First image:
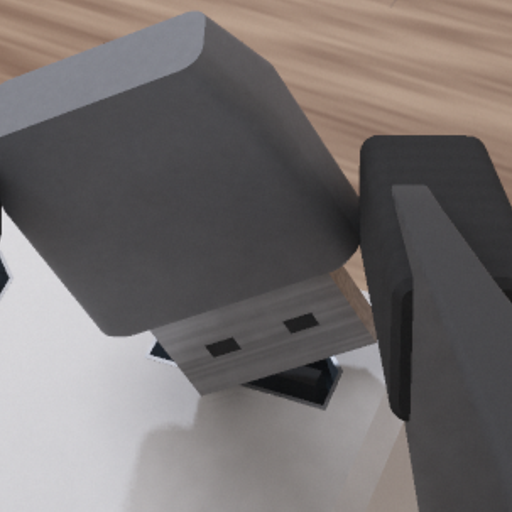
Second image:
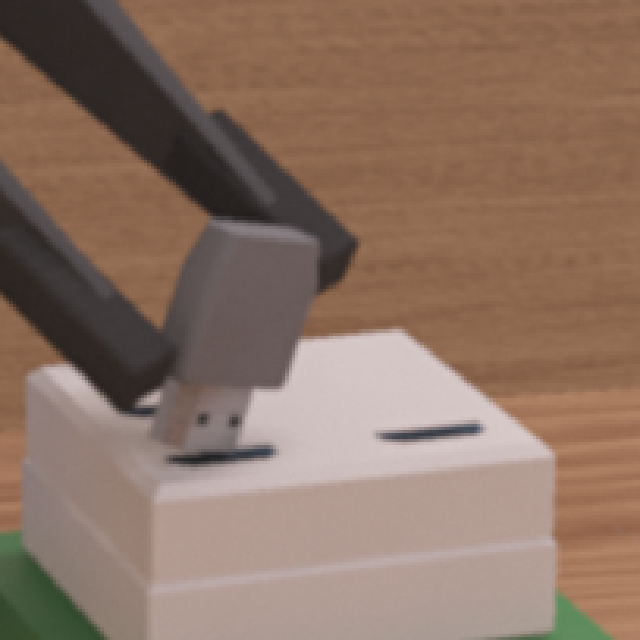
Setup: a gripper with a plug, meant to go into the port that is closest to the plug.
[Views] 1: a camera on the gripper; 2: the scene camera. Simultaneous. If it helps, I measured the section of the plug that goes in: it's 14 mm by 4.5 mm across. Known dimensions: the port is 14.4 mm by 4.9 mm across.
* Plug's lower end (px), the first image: (289, 347)
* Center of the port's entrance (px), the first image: (247, 352)
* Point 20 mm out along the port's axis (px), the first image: (187, 183)
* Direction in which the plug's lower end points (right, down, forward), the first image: [0.47, 0.73, 0.50]
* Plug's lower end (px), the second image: (196, 445)
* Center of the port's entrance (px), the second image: (223, 457)
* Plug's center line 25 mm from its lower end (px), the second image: (255, 259)
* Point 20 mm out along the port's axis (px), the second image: (226, 306)
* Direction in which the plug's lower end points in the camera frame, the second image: [-0.30, 0.94, 0.19]
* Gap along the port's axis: 2 mm
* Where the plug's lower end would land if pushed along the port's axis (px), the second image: (196, 460)
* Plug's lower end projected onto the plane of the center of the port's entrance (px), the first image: (295, 363)
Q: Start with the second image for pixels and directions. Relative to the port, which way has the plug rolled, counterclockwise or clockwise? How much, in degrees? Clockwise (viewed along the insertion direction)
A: Counterclockwise, 25°
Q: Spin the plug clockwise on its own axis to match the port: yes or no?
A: Yes
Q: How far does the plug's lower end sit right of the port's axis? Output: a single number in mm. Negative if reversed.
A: -3
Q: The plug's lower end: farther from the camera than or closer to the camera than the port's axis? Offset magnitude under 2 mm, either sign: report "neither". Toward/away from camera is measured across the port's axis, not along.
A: neither
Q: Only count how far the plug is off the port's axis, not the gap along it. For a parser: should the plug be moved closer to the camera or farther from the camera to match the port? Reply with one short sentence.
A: It should be moved farther from the camera.
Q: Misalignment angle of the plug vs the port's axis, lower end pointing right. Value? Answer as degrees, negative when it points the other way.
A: -16
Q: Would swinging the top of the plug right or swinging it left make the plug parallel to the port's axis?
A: Left
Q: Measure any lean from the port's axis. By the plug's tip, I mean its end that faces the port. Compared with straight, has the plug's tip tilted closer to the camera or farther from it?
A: Closer to the camera.
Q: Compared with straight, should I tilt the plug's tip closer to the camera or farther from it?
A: Farther from the camera.
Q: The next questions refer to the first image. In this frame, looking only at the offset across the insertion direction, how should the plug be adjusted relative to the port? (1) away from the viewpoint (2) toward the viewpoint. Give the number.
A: 1
